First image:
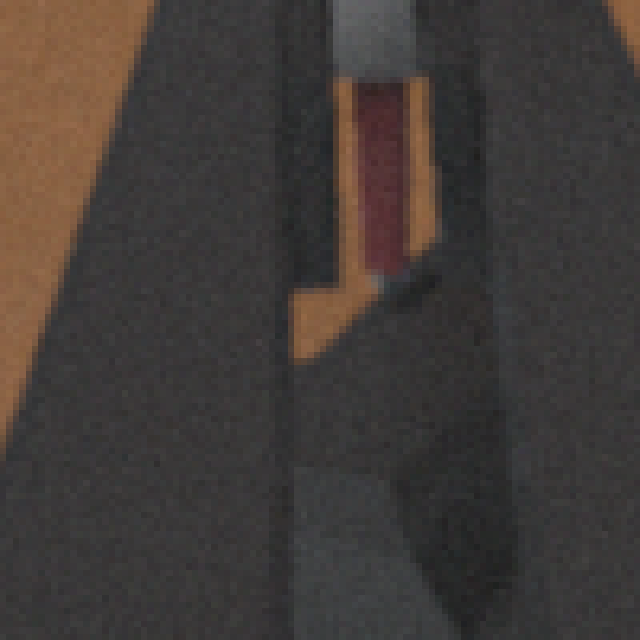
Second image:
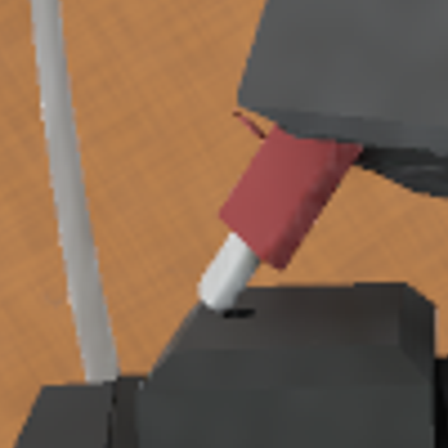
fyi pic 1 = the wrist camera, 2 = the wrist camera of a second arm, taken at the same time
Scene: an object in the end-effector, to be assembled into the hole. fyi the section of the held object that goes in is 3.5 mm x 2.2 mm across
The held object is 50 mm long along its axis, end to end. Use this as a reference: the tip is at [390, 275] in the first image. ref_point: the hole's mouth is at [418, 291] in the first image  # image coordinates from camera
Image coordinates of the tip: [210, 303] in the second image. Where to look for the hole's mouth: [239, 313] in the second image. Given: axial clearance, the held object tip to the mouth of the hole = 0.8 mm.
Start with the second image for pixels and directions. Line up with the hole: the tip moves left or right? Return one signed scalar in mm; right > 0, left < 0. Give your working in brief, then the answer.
Tip at [210, 303], hole at [239, 313]
Gap along the axis ≈ 0.8 mm
Pushed straight in, it lands at [211, 313]
Its miss has a component of 28.4 px left
Scale that way ≈ 13.44 px/mm
Offset = 28.4 / 13.44 = 2.1 mm
Answer: 2.1

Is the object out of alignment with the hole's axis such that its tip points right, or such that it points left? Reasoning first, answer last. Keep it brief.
Tip at [210, 303]
10 mm back along its center line: [282, 191]
If it were straight, that would be at [205, 169]
The difference has a component of 76.6 px right
At about 13.46 px/mm, that's 76.6 / 13.46 = 5.7 mm
Its rear end leans asin(5.7 / 10) = 35° that way, so its tip points left
Answer: left

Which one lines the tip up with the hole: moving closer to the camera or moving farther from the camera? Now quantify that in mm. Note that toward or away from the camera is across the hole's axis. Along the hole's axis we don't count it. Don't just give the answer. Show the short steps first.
The second image: tip at [210, 303], hole at [239, 313]
The first image: tip at [390, 275], hole at [418, 291]
Let g be the gap along the axis, d the offset away from the second image's camera, and s the offset to the right in the second image
s ≈ -2.1 mm
In the second image it looks 0.8 mm out along the axis: 0.98 g + 0.18 d = 0.8
In the first image it looks -0.9 mm across the axis (right is positive): 0.81 d + 0.58 s = -0.9
Solving: g = 0.7 mm, d = 0.4 mm
Answer: 0.4 mm closer
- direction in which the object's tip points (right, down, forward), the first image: [0.04, 0.77, 0.63]
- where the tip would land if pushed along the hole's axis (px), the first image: [397, 286]

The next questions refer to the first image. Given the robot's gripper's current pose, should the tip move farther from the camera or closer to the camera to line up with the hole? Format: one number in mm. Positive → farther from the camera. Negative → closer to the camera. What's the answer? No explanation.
-2.0
